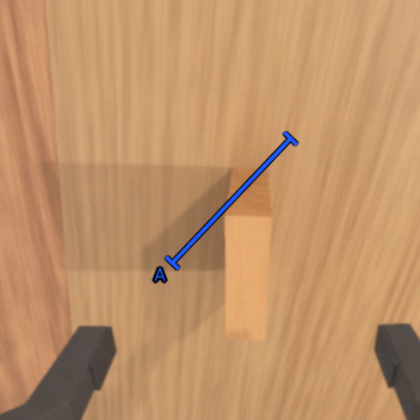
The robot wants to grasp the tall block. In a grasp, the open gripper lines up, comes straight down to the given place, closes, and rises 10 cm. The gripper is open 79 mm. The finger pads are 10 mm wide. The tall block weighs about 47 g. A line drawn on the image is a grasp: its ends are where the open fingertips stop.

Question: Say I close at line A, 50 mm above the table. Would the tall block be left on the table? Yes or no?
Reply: Yes
